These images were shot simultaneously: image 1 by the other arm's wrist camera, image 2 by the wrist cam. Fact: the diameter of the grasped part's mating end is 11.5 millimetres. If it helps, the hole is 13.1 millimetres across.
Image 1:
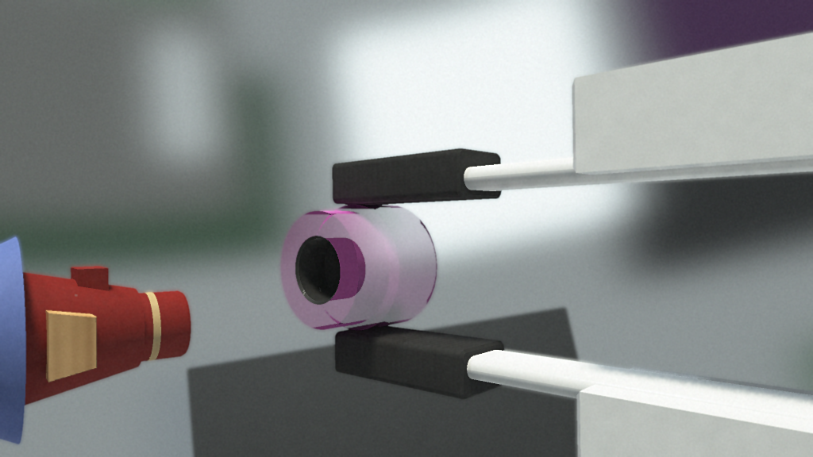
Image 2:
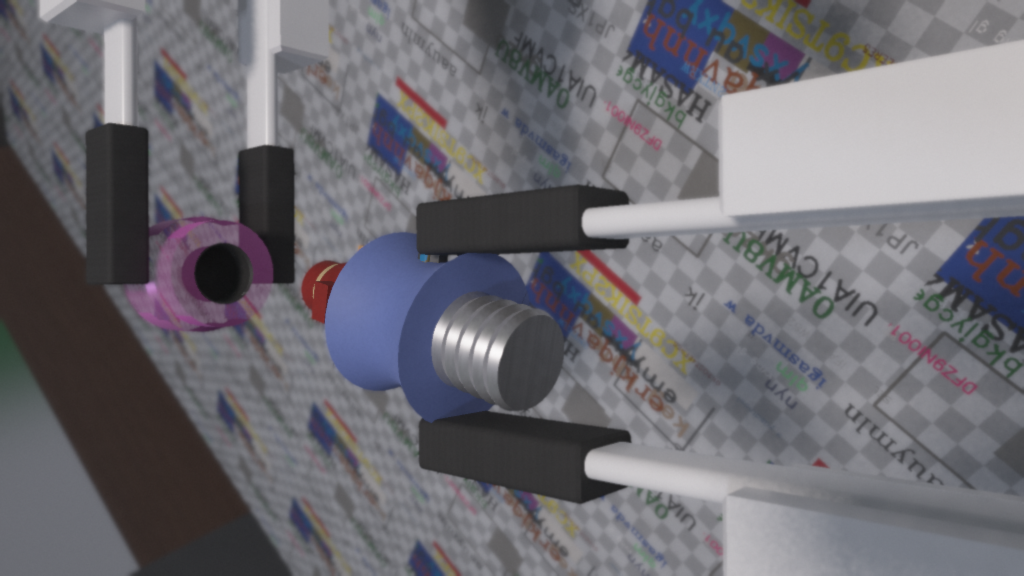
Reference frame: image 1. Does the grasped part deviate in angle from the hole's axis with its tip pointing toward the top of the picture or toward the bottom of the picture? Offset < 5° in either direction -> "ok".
ok

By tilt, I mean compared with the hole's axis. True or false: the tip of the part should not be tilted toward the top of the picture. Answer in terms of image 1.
False

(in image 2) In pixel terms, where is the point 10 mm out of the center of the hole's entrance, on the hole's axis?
[246, 272]

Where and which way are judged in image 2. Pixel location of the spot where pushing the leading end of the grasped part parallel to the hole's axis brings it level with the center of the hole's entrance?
[255, 287]

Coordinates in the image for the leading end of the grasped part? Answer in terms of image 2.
[323, 286]

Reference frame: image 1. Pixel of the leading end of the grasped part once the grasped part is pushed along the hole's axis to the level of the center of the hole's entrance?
[307, 306]

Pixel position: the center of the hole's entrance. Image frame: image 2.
[224, 273]

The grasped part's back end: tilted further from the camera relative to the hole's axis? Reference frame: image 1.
Yes

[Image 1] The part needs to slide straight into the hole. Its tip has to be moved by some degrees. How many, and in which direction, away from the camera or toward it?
12 degrees, away from the camera.

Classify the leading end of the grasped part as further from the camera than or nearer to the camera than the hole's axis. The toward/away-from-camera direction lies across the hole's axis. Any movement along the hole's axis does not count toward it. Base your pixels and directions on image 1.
Further

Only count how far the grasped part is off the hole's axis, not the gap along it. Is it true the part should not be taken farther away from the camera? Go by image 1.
Yes

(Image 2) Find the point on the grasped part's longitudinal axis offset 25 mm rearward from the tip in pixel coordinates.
[396, 313]

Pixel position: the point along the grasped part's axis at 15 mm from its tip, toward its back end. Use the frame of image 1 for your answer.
[86, 332]

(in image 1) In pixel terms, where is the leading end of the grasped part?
[181, 323]

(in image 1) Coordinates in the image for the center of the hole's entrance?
[316, 270]

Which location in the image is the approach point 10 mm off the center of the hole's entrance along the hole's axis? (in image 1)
[277, 273]
